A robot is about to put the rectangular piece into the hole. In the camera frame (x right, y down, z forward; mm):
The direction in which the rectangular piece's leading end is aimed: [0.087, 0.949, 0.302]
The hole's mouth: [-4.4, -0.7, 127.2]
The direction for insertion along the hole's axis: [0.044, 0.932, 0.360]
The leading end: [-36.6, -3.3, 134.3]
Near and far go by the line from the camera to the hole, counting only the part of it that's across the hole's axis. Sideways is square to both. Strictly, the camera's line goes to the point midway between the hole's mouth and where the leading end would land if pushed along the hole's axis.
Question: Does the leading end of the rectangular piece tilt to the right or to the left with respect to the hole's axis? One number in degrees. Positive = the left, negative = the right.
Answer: -2
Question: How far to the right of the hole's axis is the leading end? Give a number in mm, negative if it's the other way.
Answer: -30.2
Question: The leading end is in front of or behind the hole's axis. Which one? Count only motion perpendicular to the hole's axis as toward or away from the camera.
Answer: Behind
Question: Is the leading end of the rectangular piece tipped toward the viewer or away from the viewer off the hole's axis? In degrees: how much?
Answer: Toward, 4°
